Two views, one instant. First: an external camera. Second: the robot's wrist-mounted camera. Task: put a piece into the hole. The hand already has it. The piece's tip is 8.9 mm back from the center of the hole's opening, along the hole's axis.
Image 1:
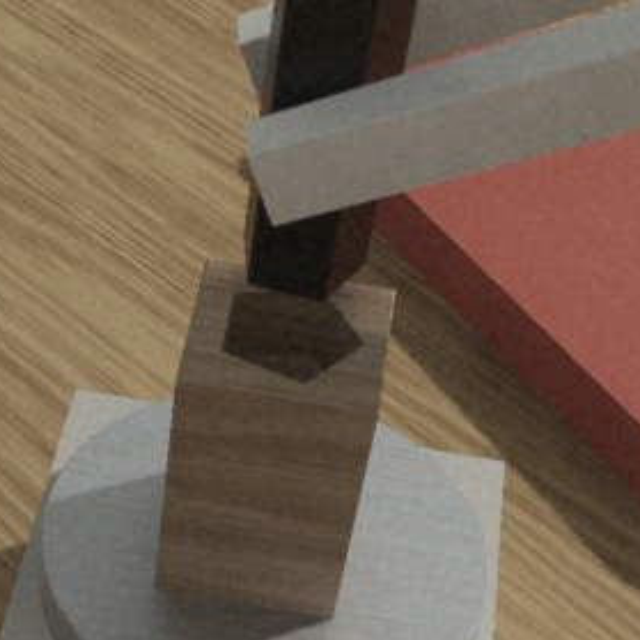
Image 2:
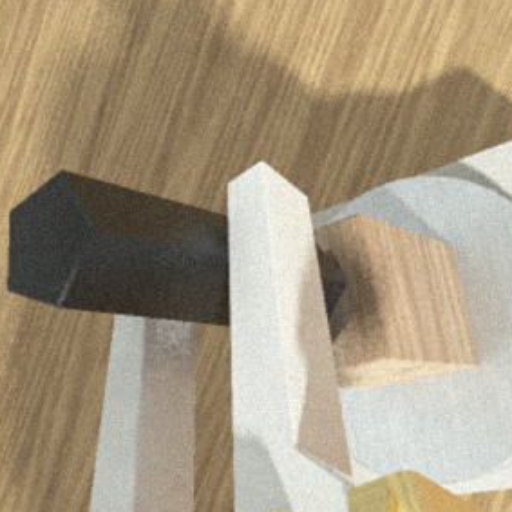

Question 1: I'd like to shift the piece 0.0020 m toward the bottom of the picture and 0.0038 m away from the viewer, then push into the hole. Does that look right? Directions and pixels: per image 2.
No. Turn the piece 11° clockwise, as seen from its tail end. Then make that move, and push it straight in.
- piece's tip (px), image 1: [298, 263]
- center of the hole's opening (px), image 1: [289, 331]
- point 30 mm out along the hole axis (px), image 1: [318, 154]
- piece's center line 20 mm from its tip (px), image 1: [318, 142]
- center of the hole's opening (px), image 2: [311, 301]
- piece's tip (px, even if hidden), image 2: [304, 289]
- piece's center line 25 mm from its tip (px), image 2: [219, 273]
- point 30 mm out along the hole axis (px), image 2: [215, 285]
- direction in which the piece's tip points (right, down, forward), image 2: [0.63, 0.16, 0.76]
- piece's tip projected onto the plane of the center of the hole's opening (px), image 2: [330, 294]
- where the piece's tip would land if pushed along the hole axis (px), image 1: [290, 312]
